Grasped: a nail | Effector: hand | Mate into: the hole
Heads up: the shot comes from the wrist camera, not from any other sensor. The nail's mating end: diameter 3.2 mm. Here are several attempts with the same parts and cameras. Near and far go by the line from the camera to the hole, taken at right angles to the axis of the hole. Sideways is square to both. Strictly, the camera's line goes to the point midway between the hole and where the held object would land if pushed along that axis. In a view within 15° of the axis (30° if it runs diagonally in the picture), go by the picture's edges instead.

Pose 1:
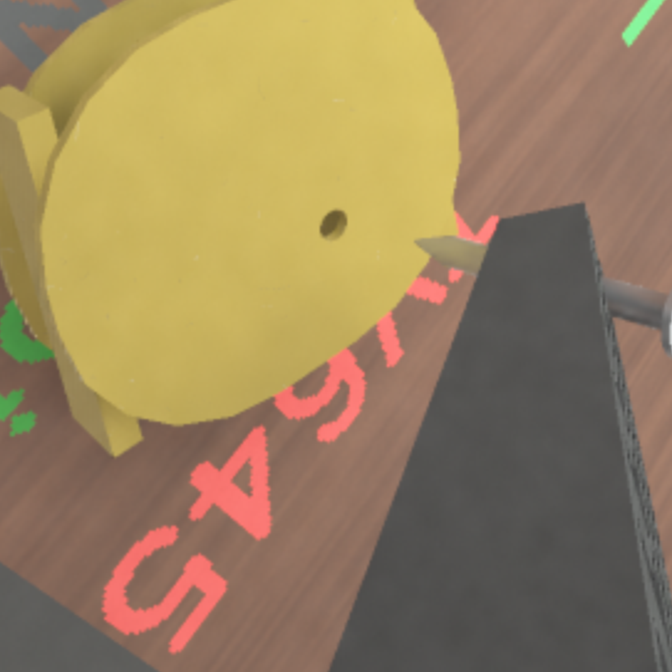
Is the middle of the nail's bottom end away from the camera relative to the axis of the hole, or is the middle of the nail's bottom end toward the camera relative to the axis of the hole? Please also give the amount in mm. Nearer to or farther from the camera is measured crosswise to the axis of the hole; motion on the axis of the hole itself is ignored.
1.5 mm away
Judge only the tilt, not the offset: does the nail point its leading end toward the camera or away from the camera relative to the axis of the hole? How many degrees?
5° toward
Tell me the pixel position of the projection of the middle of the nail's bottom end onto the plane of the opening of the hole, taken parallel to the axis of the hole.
(353, 210)

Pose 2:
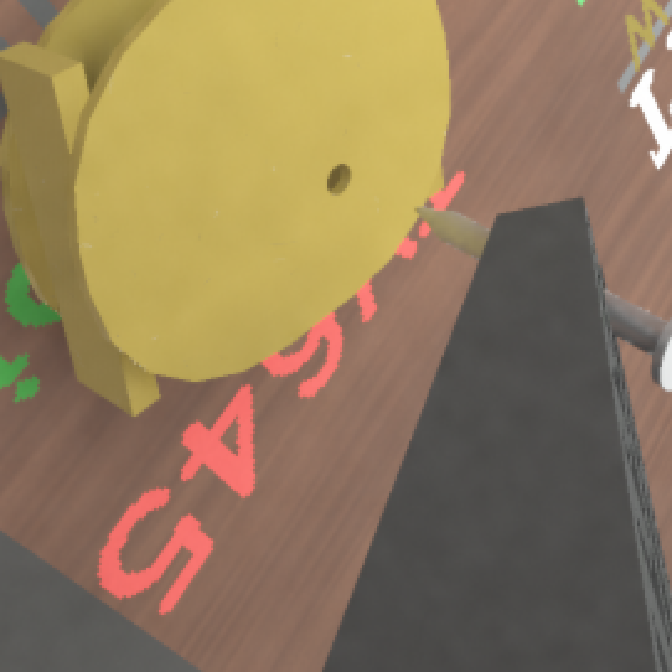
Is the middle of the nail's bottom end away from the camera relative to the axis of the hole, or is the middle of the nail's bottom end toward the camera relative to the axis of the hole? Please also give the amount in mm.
0.1 mm away
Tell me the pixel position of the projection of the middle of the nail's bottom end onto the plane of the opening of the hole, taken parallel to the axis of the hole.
(339, 179)

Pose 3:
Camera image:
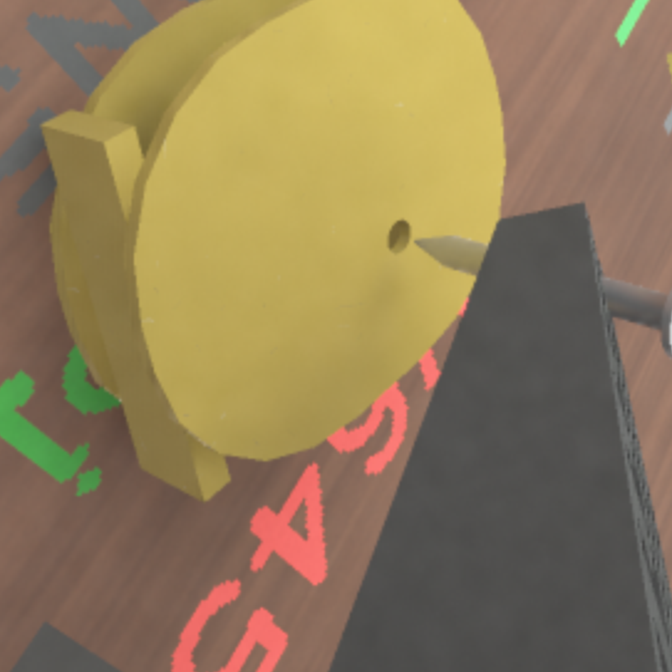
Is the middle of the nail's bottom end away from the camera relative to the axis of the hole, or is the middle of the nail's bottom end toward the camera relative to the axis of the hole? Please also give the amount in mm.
0.0 mm
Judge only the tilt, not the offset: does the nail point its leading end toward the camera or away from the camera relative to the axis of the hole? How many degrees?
0°
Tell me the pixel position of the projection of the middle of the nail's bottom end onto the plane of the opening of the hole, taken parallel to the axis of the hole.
(399, 236)

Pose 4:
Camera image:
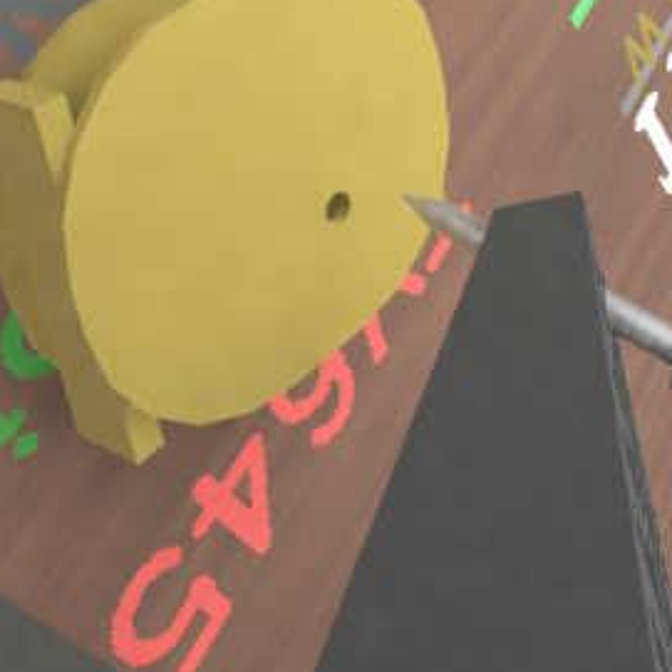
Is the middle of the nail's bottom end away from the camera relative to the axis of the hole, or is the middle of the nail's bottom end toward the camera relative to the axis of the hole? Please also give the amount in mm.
2.1 mm toward
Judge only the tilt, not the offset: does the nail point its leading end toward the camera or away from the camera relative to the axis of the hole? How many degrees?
17° toward
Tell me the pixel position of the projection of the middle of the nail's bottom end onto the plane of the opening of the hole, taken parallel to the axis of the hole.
(333, 177)

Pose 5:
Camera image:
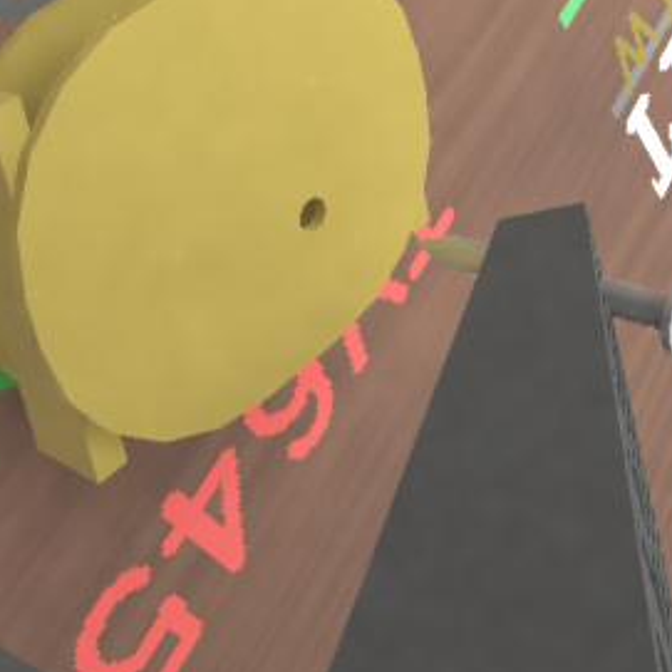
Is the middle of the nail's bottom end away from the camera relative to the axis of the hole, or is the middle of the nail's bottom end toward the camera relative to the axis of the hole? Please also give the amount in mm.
7.9 mm away
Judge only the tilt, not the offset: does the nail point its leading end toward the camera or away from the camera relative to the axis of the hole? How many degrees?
0°
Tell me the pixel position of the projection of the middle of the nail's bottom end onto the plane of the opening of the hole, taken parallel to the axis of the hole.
(363, 226)

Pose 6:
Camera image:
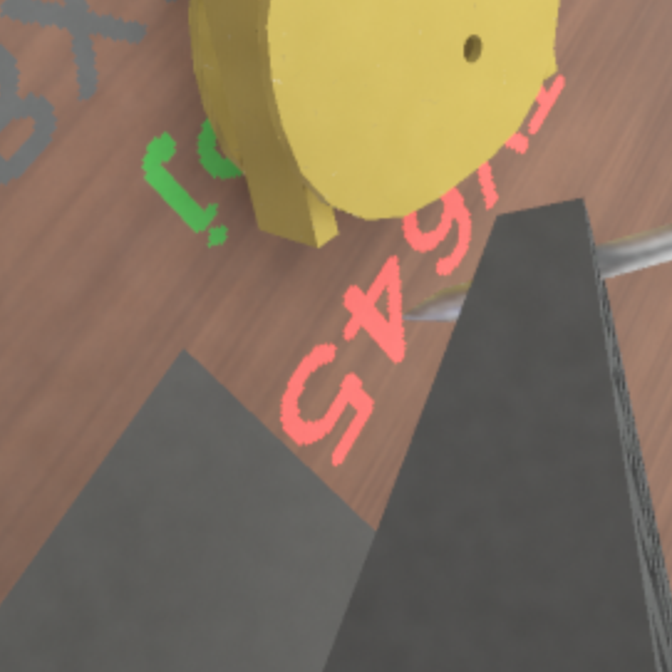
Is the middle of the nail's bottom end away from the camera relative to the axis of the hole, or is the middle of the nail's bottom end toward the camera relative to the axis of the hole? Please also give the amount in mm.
16.5 mm toward
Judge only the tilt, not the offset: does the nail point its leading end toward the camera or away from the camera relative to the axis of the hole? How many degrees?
16° toward
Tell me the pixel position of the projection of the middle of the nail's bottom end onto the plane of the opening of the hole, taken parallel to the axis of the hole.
(310, 286)

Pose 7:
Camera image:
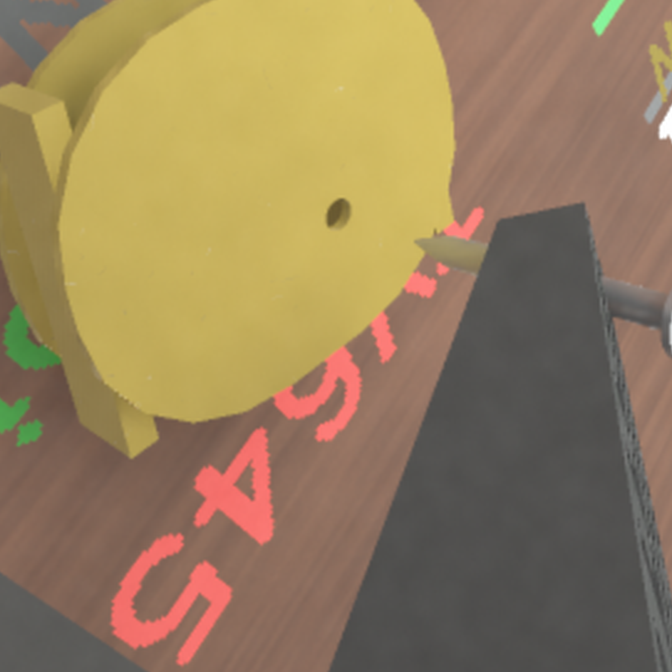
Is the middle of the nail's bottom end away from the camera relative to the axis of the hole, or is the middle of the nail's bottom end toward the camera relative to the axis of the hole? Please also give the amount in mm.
1.4 mm away
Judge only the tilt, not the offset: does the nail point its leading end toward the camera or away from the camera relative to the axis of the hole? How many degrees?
3° toward
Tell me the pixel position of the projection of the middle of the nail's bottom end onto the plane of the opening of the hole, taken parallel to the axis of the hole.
(347, 216)

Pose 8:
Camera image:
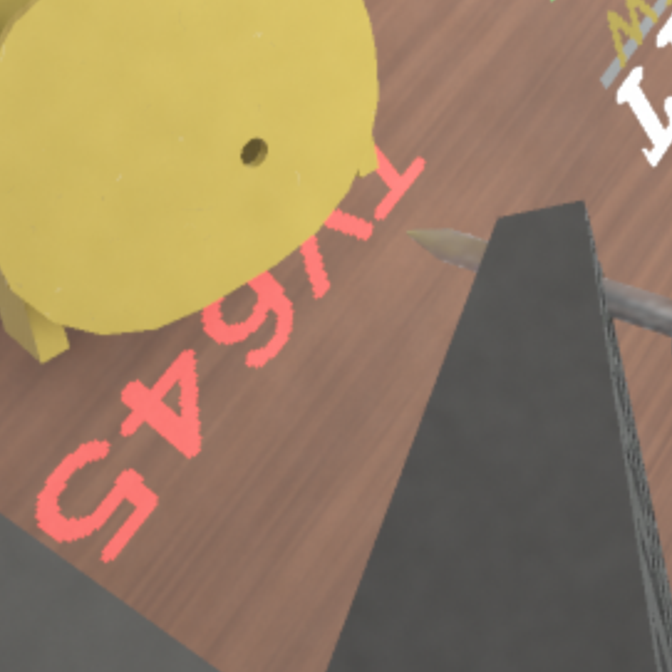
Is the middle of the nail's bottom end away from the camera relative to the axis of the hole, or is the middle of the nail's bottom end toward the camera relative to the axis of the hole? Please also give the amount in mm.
3.4 mm away
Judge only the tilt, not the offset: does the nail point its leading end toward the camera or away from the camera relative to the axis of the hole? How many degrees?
11° toward
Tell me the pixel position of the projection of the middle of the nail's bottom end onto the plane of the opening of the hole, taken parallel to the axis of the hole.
(272, 168)
